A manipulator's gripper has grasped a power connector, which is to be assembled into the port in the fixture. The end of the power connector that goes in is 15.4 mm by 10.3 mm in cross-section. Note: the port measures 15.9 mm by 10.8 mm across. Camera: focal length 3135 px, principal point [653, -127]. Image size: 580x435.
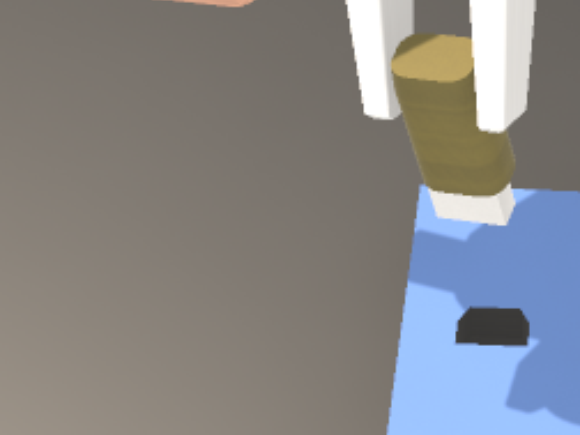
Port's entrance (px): [493, 326]
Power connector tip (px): [479, 203]
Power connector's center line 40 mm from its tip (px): [440, 73]
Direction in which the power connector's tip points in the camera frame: [0.16, 0.72, 0.67]
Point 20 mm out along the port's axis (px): [491, 264]
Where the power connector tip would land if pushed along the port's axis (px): [483, 341]
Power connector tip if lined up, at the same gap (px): [489, 188]

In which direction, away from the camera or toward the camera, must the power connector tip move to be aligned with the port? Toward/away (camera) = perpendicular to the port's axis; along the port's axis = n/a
Away

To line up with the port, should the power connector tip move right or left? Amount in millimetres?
Right, 2.2 mm

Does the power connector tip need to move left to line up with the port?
No

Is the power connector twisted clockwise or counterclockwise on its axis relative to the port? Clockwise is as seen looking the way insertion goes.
Clockwise

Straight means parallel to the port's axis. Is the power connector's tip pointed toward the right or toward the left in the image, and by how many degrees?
Toward the right, 10.3°

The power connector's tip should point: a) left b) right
a
